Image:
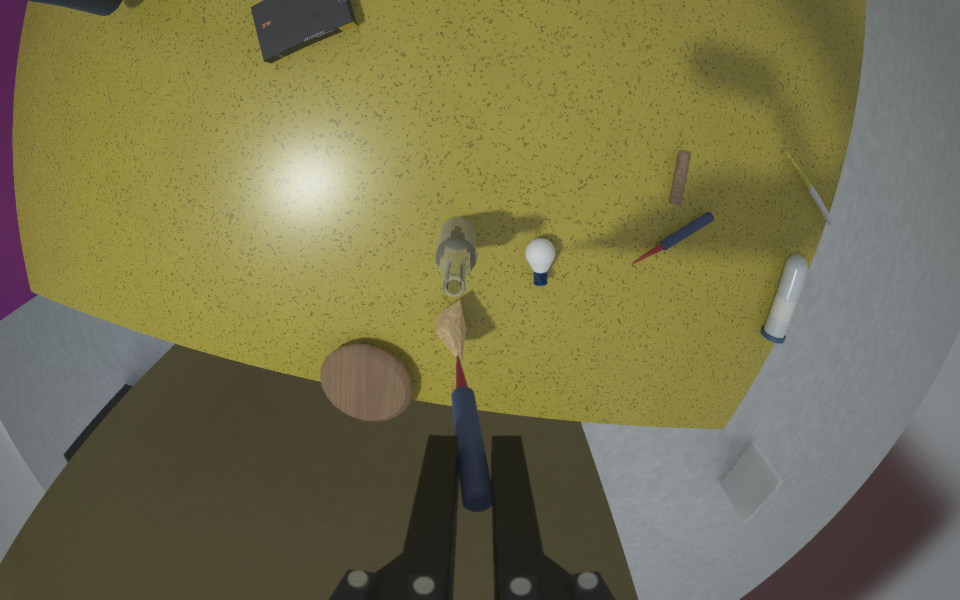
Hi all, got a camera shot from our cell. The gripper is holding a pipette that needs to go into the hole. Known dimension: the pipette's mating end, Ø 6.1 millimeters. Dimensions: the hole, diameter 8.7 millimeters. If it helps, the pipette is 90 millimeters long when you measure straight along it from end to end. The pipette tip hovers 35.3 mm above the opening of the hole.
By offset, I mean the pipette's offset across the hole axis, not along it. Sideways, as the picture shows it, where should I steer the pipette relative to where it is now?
Further left
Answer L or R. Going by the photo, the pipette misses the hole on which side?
R
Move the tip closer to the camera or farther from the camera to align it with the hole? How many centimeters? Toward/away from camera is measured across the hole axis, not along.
2.14 cm closer
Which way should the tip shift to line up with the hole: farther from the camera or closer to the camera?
Closer
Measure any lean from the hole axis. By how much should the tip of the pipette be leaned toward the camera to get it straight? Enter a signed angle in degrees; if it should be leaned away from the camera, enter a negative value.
4°
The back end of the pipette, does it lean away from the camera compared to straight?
No
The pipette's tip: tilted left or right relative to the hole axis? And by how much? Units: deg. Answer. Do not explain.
4 degrees left
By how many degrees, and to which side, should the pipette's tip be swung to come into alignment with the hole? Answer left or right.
4 degrees, right
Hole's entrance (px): (454, 287)
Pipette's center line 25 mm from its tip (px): (461, 385)
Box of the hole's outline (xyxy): [446, 279, 462, 294]
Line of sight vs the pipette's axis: 30 degrees
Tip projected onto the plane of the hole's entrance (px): (458, 321)
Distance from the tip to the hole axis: 2.16 cm
